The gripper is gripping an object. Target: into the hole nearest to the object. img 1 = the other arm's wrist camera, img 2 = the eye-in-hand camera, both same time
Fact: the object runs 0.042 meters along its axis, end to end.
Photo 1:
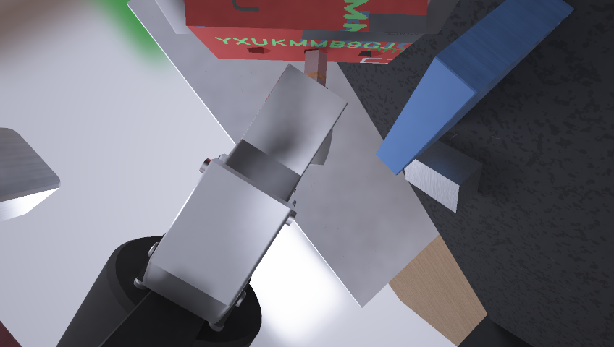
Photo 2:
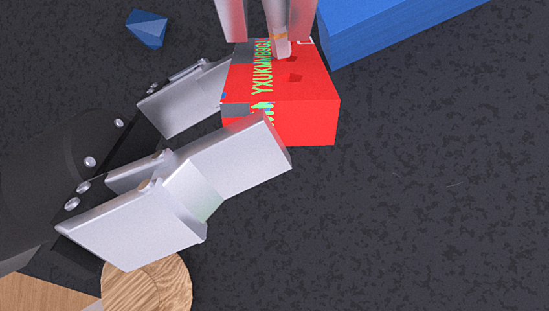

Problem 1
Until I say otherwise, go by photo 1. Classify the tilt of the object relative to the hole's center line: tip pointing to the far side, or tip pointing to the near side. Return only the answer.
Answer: Far side

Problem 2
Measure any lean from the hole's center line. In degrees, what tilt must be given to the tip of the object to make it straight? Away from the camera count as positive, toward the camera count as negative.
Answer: -9°

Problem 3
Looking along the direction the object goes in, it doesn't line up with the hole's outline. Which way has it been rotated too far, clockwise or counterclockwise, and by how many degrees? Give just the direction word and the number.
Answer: counterclockwise 6

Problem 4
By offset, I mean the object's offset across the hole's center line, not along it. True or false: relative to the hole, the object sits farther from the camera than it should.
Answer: False

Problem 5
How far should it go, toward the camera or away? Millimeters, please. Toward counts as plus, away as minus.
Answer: -2.0 mm
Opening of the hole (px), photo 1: x=314, y=52
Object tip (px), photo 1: x=315, y=54
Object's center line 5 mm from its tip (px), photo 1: x=314, y=67
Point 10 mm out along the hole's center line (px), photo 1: x=314, y=78
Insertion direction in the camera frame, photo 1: [0.02, -0.99, -0.12]
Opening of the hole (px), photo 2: x=287, y=58
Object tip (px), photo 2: x=282, y=55
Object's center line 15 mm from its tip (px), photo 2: x=277, y=18
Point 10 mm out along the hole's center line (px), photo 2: x=287, y=34
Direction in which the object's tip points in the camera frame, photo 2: [0.17, 0.74, 0.65]
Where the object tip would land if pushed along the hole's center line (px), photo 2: x=282, y=58
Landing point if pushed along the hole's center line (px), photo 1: x=315, y=50

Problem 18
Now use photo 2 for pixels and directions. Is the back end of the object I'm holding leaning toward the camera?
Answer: Yes.

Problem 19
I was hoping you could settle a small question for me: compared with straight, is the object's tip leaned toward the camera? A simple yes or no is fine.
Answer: No
